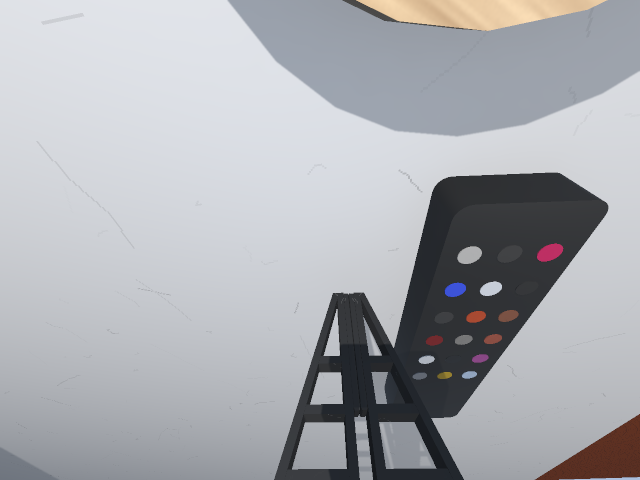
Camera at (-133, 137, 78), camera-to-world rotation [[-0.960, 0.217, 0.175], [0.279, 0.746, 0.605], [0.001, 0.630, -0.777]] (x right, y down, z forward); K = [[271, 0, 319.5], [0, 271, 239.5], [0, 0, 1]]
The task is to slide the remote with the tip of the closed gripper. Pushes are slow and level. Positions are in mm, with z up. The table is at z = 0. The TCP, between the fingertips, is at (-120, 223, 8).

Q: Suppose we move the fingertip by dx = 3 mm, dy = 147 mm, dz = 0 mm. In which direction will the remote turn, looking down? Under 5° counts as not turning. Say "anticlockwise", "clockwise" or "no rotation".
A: no rotation

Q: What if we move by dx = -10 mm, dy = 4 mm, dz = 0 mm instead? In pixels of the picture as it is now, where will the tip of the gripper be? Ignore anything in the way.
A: (374, 299)
